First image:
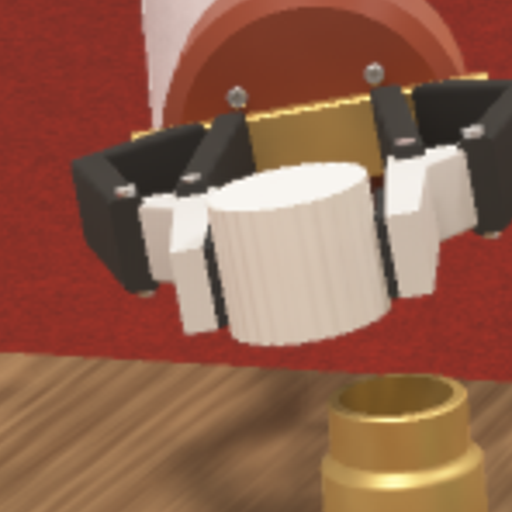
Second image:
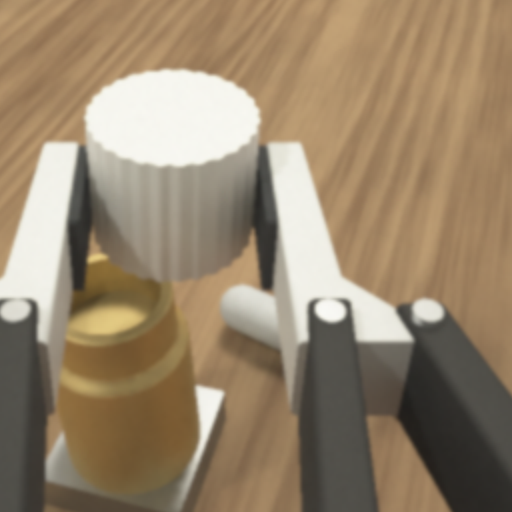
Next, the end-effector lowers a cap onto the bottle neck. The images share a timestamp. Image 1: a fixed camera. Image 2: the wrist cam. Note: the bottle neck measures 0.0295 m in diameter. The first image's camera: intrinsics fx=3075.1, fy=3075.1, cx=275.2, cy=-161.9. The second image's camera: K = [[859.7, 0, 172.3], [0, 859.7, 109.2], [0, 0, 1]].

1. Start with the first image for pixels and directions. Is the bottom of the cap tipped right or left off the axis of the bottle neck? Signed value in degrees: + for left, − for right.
-6
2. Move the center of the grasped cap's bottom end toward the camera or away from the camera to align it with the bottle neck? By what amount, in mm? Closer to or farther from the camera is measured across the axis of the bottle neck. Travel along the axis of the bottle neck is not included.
toward, 0.4 mm
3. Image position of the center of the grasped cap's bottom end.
[311, 318]
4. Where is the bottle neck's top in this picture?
[396, 395]
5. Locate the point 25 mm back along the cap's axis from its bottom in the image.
[289, 202]
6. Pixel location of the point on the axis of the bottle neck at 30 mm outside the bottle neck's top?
[384, 256]
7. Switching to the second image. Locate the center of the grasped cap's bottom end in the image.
[172, 225]
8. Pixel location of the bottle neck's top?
[108, 294]
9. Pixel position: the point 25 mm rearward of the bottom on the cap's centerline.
[172, 128]
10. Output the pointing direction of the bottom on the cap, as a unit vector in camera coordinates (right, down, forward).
[0.00, 0.84, 0.54]
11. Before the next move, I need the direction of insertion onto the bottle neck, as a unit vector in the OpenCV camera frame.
[0.10, 0.84, 0.53]
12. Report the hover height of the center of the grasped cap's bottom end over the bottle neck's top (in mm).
18.1 mm
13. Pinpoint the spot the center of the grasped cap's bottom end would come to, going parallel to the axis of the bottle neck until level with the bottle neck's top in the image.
[180, 288]
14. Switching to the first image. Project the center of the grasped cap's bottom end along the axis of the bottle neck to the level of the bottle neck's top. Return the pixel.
[318, 401]
